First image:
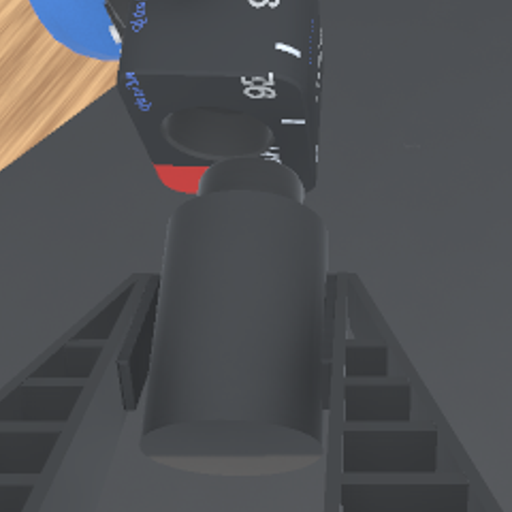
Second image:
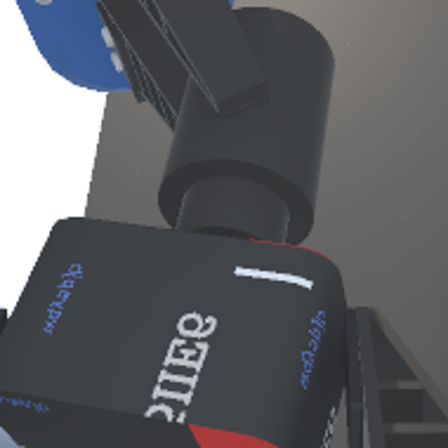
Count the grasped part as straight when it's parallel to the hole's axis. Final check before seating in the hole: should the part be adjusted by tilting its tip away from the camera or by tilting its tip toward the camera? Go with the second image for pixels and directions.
It should be adjusted by tilting its tip 5° away from the camera.

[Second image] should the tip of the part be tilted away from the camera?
yes

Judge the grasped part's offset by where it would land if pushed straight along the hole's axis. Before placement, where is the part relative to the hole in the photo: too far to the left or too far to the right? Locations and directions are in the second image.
It's too far to the right.

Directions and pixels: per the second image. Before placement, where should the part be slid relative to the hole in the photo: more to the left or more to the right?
It should be slid more to the left.

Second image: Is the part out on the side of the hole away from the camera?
Yes

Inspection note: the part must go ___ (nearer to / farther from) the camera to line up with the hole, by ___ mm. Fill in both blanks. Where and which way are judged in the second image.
Nearer to, 5.4 mm

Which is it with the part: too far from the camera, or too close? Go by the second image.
Too far from the camera, 5.4 mm.

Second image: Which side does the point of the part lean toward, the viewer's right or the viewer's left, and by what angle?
The viewer's right, 6°
